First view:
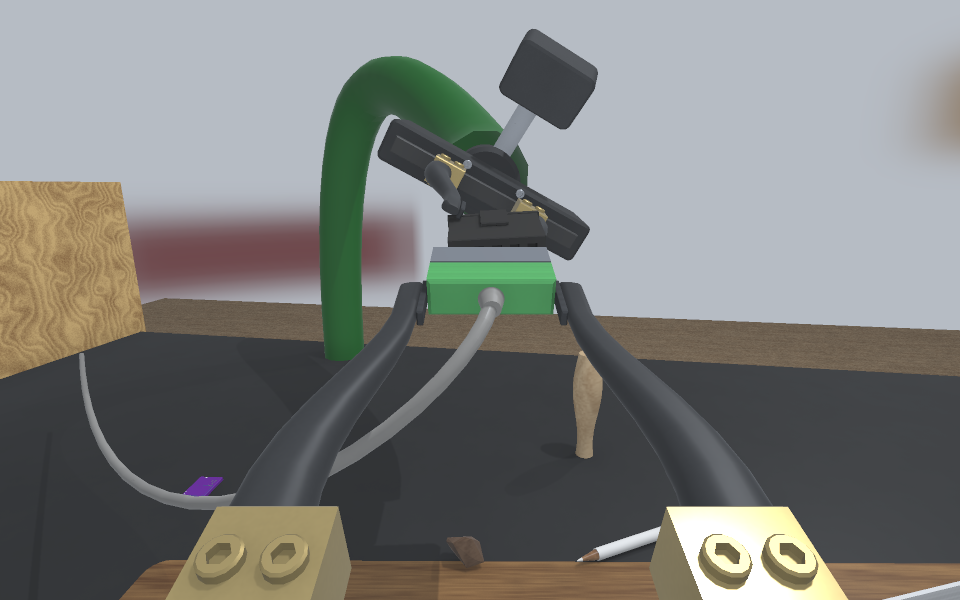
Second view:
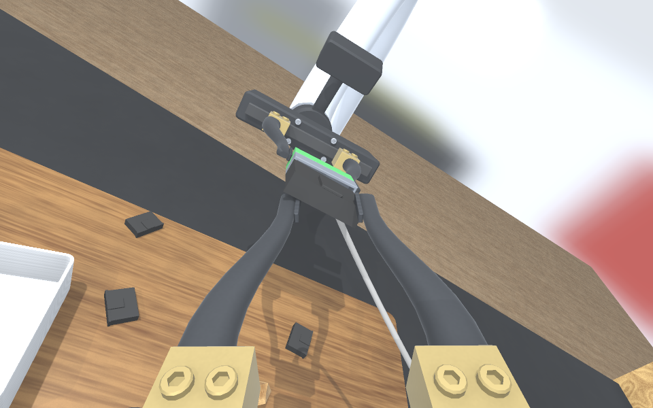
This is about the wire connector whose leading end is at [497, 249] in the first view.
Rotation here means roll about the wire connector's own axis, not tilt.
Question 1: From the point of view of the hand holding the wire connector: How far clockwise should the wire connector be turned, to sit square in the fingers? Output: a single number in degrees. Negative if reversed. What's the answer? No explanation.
-31
